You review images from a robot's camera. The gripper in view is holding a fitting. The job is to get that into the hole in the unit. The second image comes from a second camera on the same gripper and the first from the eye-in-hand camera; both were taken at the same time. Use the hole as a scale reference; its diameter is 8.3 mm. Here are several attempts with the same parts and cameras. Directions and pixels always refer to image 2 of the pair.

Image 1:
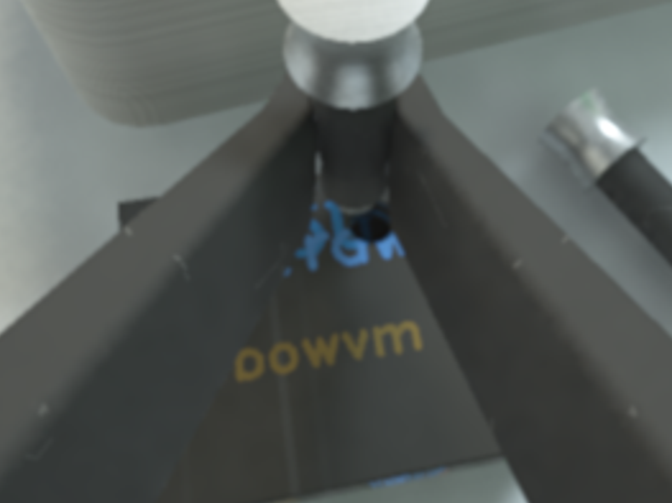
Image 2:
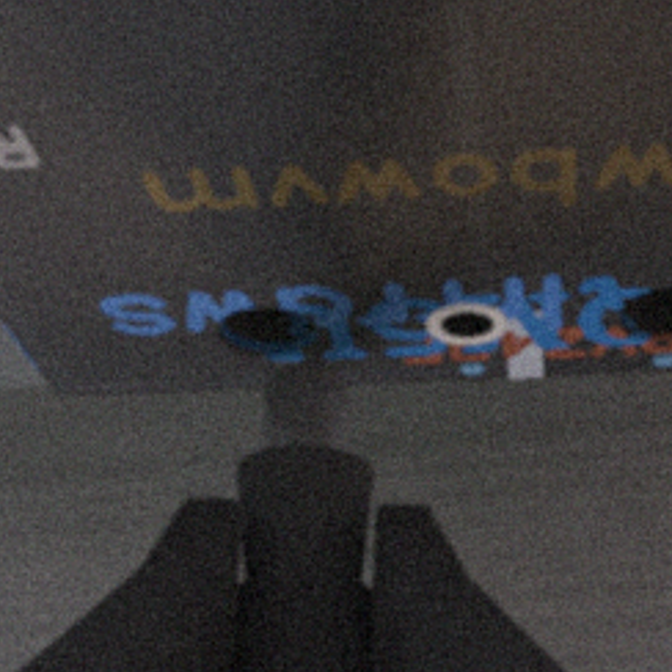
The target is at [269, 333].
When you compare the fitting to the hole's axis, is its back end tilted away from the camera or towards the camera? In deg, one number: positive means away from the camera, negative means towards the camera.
0.1

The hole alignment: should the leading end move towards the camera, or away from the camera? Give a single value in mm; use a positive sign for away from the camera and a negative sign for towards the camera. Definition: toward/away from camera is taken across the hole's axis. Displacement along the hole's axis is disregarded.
-4

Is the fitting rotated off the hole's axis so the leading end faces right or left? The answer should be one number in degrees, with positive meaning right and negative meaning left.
-0.9
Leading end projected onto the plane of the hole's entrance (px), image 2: [306, 355]

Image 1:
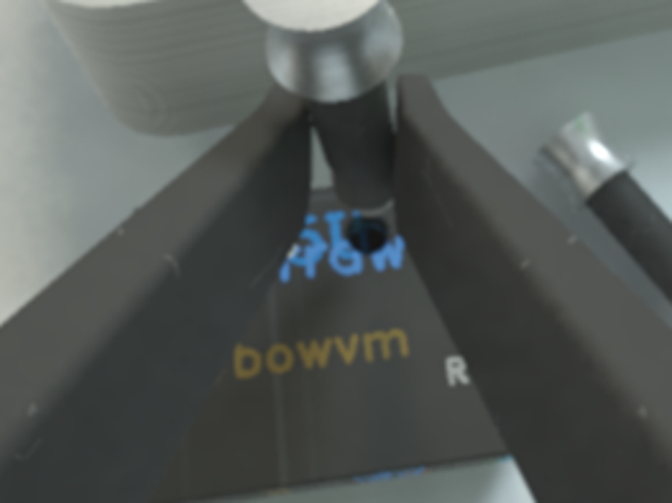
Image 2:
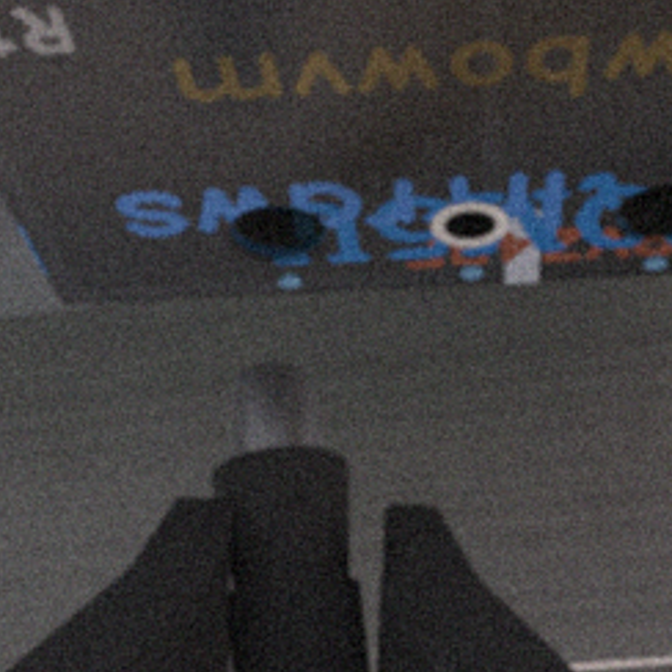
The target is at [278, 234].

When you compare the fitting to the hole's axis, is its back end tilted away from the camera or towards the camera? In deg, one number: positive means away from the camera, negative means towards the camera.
1.9

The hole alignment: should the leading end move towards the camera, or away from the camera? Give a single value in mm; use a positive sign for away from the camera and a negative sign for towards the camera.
-2

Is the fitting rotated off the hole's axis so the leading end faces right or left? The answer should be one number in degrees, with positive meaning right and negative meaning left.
-6.0
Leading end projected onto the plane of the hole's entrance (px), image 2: [270, 245]

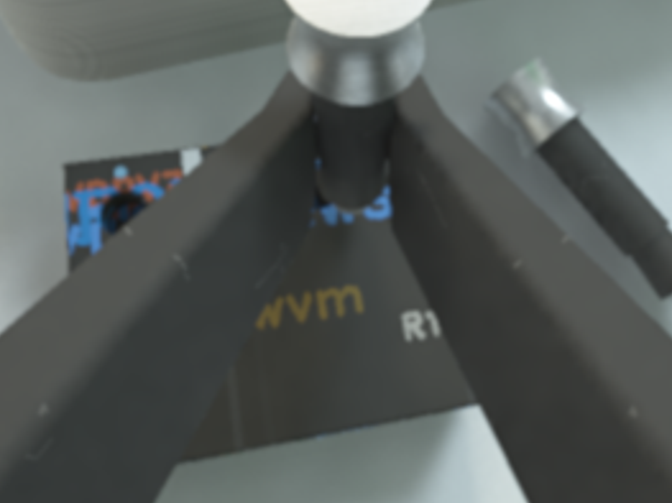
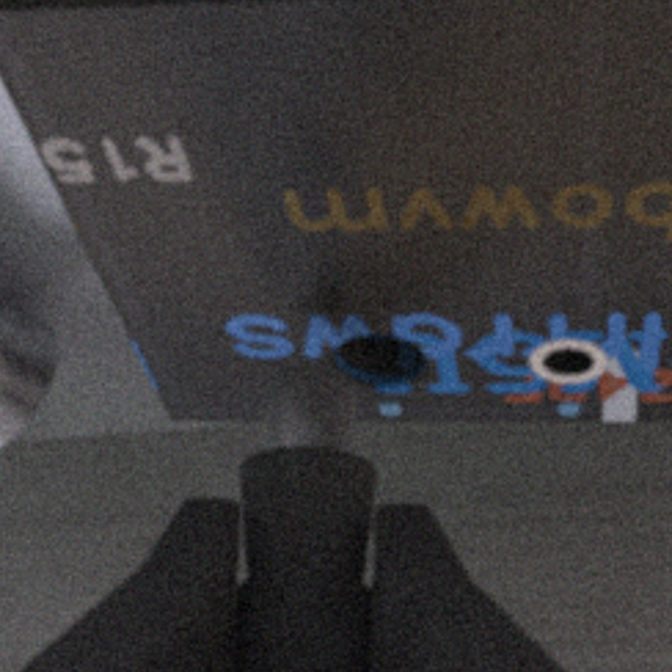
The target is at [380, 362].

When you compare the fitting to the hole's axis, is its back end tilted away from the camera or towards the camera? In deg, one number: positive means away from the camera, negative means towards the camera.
6.1

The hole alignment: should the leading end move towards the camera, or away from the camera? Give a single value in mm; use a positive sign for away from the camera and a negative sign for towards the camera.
3

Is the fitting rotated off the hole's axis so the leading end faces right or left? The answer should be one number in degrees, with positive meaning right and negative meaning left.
-3.9
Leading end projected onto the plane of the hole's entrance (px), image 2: [315, 336]
